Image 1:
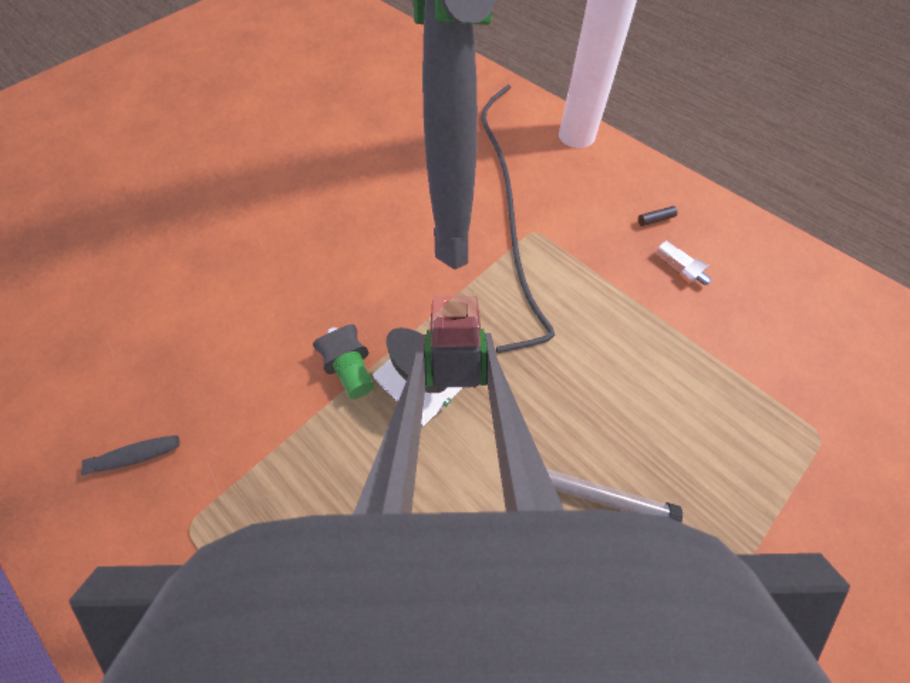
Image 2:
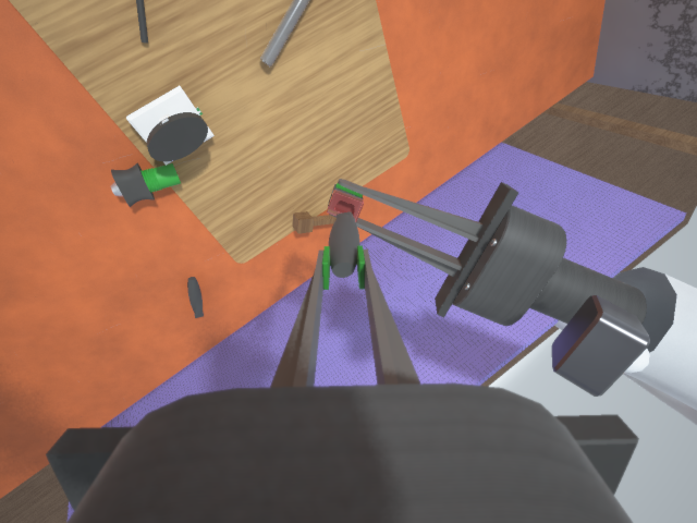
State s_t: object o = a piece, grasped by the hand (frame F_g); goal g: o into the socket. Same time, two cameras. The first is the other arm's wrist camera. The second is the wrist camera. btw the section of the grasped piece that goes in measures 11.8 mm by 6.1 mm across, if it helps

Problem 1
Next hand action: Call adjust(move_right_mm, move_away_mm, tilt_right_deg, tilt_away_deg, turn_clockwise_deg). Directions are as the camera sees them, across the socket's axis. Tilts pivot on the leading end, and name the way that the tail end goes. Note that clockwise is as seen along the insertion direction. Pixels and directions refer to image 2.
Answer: adjust(0.1, -0.4, 0, 0, 31)
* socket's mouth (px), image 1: x=455, y=310
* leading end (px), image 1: x=452, y=261
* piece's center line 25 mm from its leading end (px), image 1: x=451, y=172
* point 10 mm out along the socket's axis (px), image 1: x=454, y=280
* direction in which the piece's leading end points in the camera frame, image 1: [0.01, 0.85, 0.52]
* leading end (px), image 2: x=344, y=217
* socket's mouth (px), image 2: x=345, y=208
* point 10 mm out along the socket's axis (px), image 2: x=345, y=213
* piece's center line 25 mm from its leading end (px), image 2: x=344, y=232
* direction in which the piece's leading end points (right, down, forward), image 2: [0.00, -0.44, 0.90]
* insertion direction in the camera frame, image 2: [0.00, -0.44, 0.90]
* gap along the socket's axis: 16.2 mm
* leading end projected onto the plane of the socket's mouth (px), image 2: x=345, y=208
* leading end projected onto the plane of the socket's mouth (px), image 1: x=453, y=310
